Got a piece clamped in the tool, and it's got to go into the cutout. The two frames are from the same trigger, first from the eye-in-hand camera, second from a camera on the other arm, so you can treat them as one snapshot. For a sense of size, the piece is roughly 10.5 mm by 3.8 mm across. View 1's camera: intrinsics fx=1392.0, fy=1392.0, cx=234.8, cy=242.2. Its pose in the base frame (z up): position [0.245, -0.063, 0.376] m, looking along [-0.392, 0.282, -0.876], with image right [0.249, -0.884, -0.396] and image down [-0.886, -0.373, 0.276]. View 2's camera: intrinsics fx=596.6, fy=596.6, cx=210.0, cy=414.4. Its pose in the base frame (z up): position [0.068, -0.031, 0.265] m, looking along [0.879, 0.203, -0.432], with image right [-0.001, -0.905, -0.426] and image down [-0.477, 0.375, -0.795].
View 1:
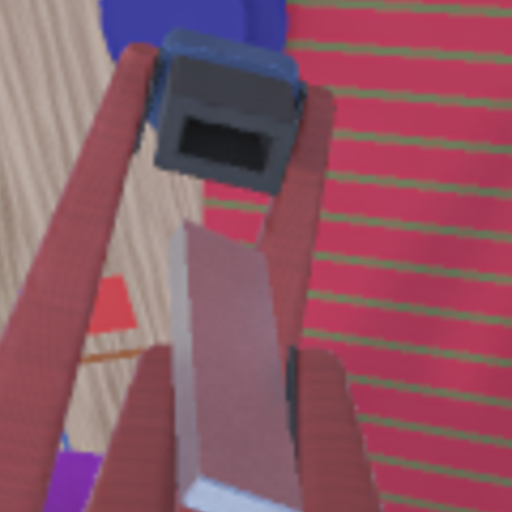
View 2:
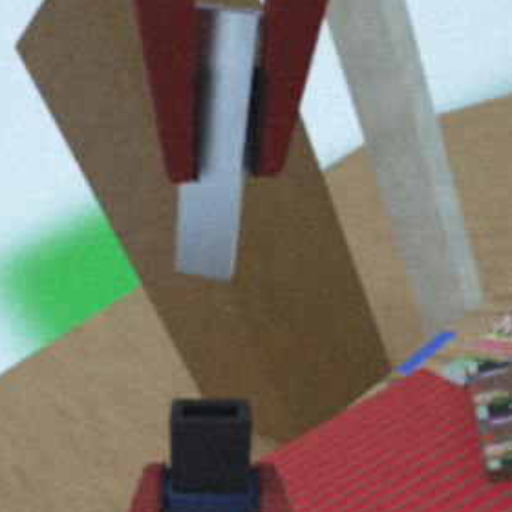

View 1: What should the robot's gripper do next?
Tilt the piece's tail end 2 deg to the left and 9 deg nearer to the camera, pivoting on its leading end. Turn it 15 deg anticlockwise, as seen from its tail end. Shift the piece 1.5 mm to the right and 0.9 mm nearer to the camera. Then slide it straight in.
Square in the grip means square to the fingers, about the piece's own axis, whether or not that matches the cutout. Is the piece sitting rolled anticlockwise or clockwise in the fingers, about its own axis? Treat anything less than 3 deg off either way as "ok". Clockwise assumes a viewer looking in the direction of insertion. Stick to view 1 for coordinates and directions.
Clockwise
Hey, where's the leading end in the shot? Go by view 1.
(216, 247)
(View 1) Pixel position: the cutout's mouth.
(225, 146)
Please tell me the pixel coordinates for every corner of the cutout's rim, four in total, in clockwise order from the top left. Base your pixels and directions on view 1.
(186, 118), (274, 139), (264, 175), (177, 154)
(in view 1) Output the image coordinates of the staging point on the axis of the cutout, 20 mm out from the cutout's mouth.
(228, 204)
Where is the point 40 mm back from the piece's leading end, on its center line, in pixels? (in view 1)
(240, 492)
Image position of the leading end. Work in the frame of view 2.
(204, 273)
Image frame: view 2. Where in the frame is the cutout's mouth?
(210, 409)
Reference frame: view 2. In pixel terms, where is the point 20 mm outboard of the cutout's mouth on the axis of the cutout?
(210, 322)
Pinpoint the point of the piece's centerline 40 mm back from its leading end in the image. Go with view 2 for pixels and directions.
(224, 26)
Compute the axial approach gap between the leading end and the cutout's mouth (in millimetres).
30.3 mm
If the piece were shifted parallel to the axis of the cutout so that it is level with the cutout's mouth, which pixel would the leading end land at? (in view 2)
(205, 412)
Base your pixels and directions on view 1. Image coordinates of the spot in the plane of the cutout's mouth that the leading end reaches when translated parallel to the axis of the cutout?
(214, 153)
